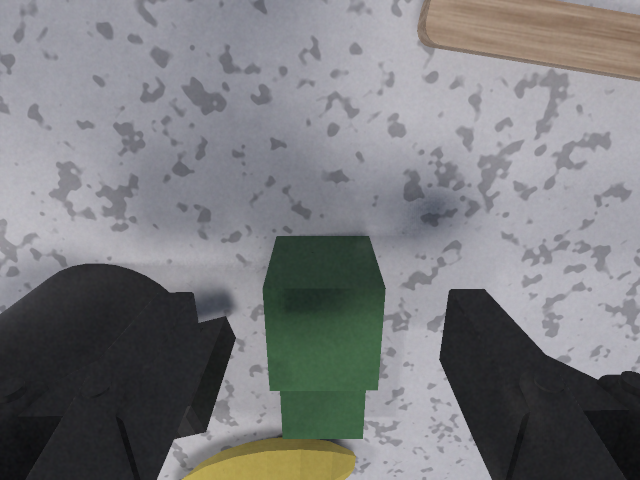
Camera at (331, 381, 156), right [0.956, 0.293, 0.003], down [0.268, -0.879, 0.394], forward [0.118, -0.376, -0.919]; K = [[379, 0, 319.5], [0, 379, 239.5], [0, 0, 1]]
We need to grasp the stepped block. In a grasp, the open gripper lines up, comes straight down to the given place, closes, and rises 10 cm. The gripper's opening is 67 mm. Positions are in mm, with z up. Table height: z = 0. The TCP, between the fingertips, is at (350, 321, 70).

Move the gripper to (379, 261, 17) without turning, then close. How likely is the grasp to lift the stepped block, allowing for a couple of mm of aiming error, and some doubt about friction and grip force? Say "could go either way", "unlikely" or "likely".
could go either way
